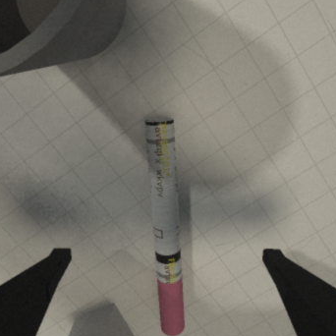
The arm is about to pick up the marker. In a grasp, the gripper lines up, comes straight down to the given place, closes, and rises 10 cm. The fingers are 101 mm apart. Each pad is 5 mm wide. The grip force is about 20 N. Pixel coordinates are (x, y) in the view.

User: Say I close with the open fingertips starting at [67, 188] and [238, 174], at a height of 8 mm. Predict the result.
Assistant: It's held firmly, and lifts cleanly.
